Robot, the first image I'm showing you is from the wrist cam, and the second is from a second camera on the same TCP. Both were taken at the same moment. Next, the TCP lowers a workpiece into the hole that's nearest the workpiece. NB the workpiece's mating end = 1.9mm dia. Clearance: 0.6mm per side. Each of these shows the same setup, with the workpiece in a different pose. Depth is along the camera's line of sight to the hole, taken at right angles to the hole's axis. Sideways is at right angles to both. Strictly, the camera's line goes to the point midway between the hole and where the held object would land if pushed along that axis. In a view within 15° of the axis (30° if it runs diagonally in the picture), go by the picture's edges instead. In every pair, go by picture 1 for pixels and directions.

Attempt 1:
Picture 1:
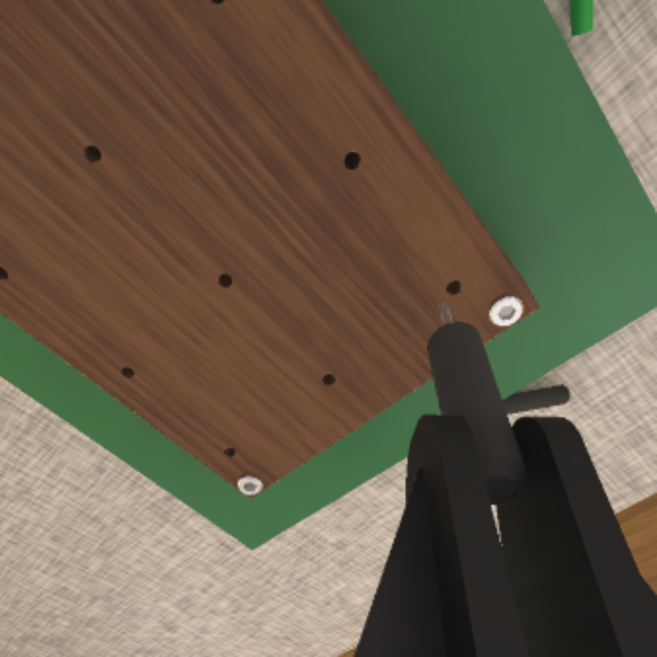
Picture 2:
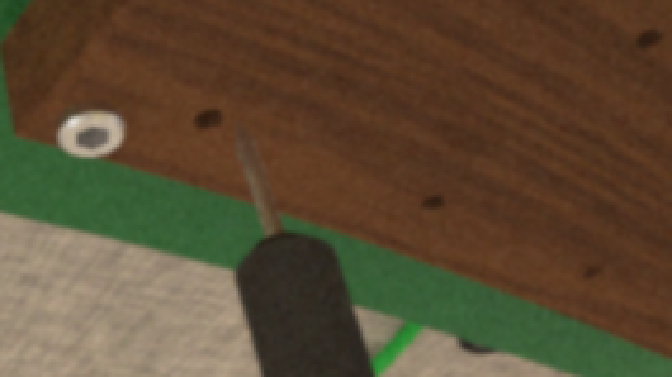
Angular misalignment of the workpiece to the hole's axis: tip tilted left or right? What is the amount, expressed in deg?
right, 2°
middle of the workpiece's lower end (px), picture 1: (441, 299)
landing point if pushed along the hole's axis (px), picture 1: (439, 294)

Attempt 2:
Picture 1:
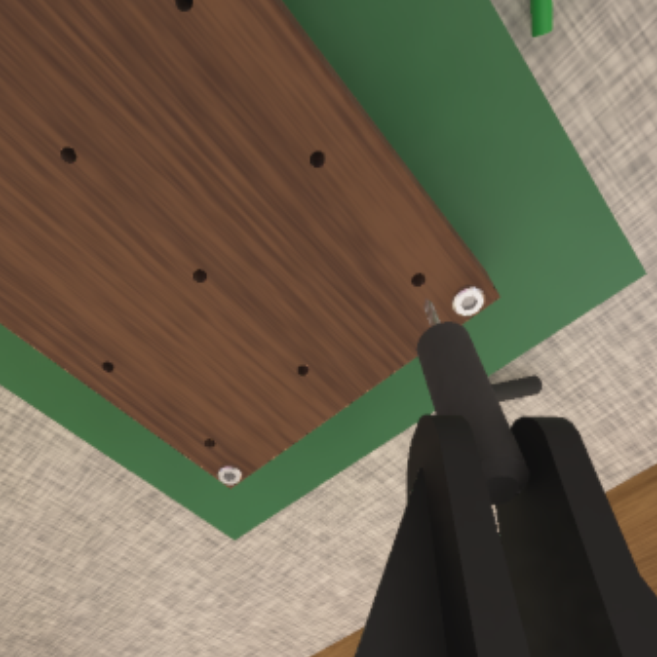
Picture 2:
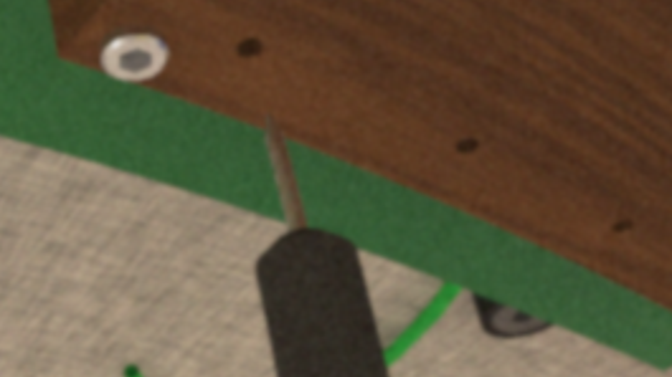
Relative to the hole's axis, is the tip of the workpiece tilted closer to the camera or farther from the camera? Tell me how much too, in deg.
0°
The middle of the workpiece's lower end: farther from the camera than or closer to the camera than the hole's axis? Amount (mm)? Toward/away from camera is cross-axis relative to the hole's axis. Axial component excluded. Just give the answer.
closer, 0.1 mm
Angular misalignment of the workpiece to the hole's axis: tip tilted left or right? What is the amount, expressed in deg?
0°
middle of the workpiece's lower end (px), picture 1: (426, 299)
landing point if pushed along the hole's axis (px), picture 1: (418, 279)

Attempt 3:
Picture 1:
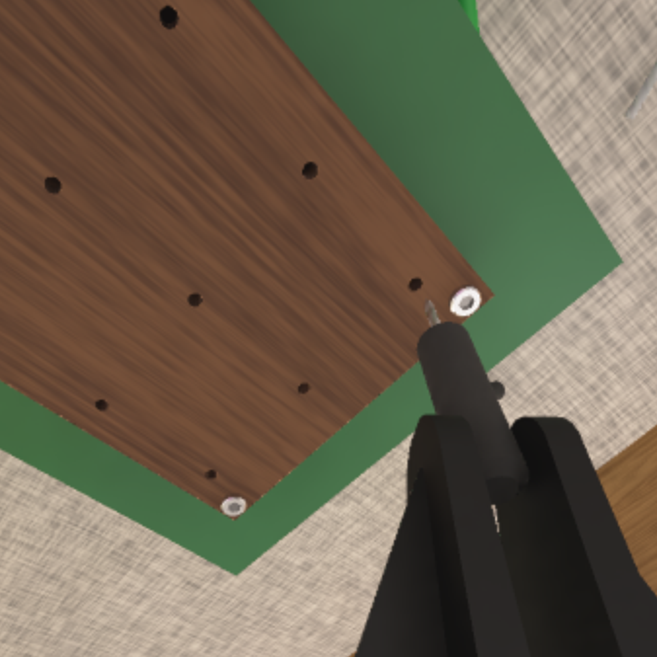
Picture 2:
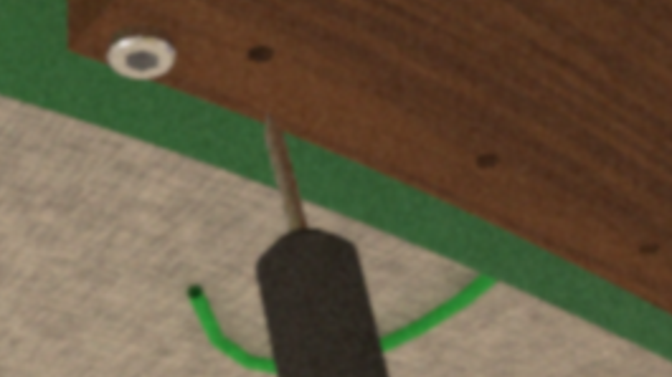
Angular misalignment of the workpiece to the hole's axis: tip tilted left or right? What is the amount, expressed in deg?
right, 8°
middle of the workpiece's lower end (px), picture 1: (426, 299)
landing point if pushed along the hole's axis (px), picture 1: (414, 284)

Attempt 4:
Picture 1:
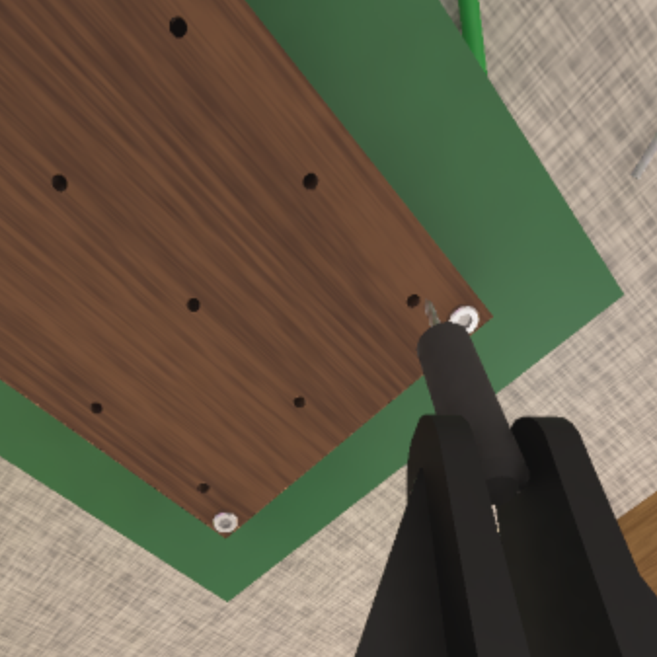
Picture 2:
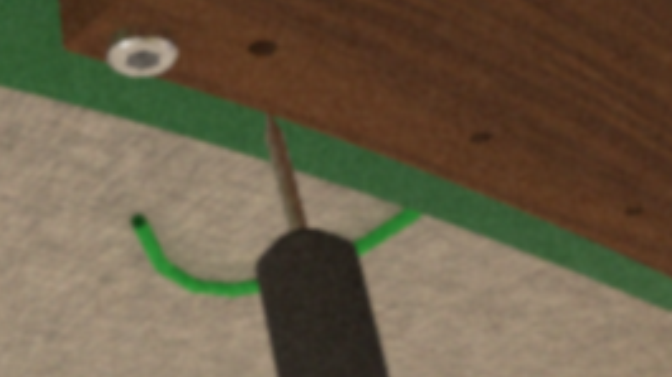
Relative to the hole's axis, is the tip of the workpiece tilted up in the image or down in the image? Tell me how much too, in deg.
up, 9°
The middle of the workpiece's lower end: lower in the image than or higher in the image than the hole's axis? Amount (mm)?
higher, 2.6 mm
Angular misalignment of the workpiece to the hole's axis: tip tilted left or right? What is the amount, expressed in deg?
right, 5°
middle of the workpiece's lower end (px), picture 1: (426, 299)
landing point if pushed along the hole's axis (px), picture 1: (417, 289)

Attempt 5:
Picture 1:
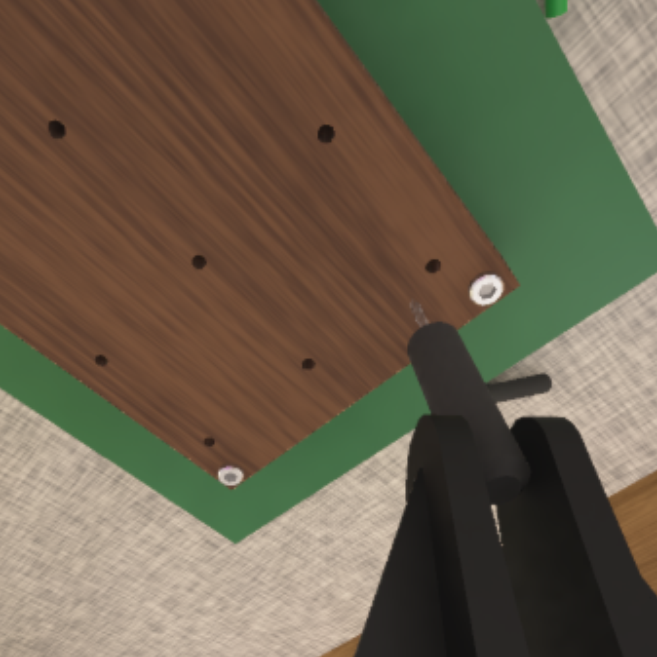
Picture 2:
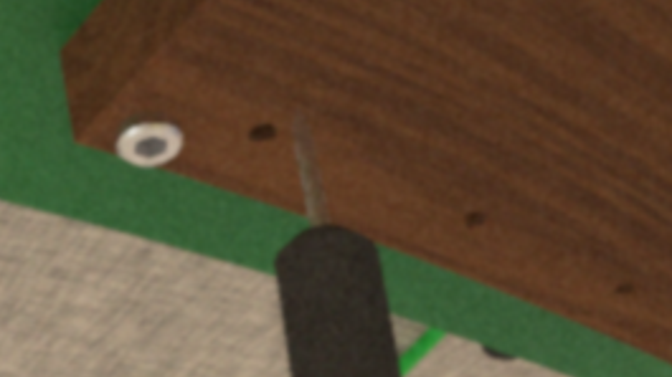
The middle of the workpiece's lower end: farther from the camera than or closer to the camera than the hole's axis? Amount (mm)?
farther, 3.5 mm
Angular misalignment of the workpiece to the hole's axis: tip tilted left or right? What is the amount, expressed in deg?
left, 3°
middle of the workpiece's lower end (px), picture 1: (411, 299)
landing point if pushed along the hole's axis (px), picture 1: (410, 293)
